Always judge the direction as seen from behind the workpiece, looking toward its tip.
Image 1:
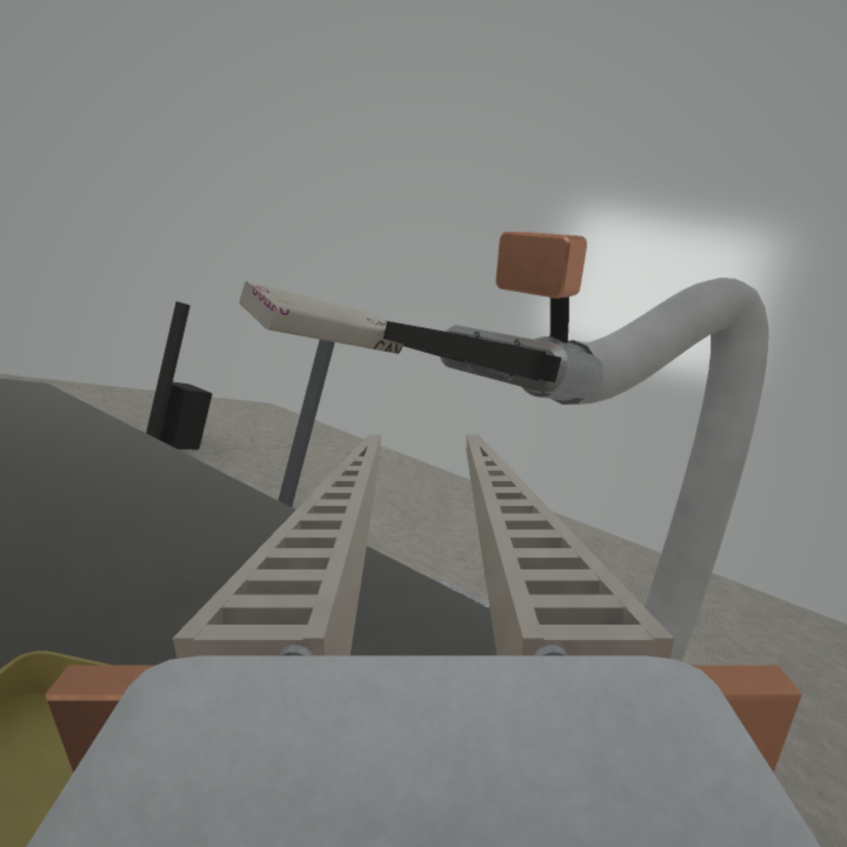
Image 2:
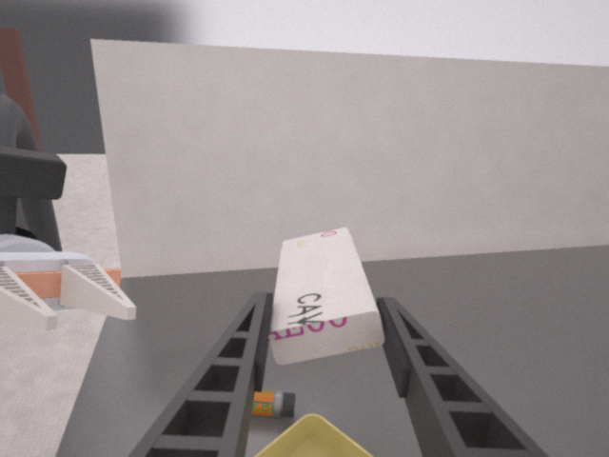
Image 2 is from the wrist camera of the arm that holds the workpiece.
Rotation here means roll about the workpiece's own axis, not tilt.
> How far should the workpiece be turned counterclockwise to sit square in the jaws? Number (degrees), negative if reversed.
-16
